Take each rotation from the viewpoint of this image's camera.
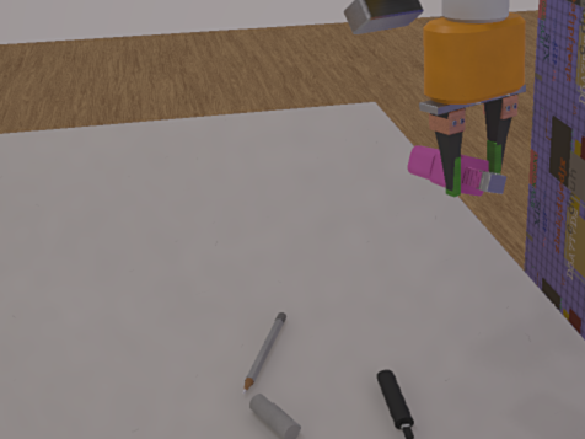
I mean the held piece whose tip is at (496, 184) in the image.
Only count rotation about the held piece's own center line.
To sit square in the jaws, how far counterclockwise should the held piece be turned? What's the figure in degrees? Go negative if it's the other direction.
20

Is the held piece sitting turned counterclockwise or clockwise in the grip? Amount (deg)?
20° clockwise
